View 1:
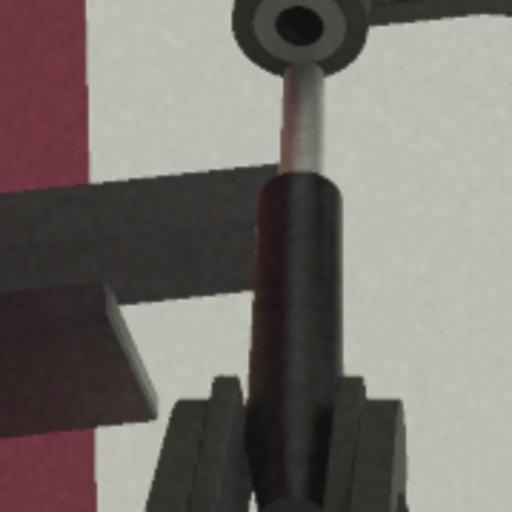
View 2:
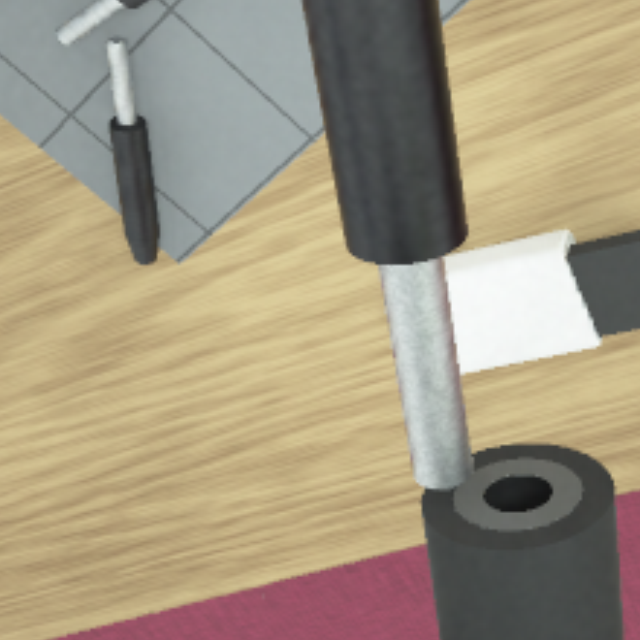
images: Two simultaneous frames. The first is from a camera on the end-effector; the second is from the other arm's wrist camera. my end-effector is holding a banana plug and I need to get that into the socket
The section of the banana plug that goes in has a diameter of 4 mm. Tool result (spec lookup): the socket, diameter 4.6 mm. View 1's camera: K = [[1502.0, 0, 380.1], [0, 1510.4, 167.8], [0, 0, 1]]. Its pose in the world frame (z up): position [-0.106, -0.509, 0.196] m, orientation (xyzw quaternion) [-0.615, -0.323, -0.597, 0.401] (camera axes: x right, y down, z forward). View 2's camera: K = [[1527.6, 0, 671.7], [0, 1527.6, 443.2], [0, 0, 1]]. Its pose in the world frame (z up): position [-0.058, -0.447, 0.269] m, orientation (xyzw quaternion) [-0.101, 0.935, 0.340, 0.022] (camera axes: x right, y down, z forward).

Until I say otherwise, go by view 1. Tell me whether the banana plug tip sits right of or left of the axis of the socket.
right

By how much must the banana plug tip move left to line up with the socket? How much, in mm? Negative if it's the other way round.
1

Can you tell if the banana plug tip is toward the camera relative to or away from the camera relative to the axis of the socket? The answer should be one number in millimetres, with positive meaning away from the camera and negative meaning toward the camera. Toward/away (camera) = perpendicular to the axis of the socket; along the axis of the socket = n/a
5

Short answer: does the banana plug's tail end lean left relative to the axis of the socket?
no

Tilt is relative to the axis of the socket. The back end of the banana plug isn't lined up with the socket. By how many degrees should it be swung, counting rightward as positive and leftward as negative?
-3°
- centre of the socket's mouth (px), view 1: (299,26)
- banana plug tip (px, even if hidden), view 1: (304,74)
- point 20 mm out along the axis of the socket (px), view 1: (282,167)
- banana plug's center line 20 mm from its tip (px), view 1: (300,218)
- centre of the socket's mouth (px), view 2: (518,493)
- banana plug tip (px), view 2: (444,478)
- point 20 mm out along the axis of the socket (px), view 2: (489,215)
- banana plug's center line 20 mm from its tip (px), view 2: (402,206)
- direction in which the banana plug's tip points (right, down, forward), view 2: [0.04, 0.82, 0.57]
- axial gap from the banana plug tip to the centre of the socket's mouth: 1 mm
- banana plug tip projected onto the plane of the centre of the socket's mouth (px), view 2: (446,491)
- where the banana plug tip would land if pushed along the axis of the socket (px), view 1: (305,67)
